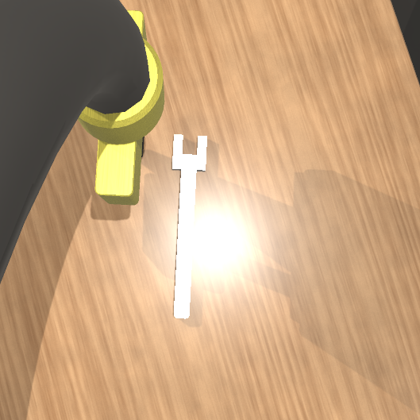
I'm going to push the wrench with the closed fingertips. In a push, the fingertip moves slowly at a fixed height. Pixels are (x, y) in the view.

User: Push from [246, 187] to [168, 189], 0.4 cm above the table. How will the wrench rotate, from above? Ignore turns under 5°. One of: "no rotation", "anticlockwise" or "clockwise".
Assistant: anticlockwise
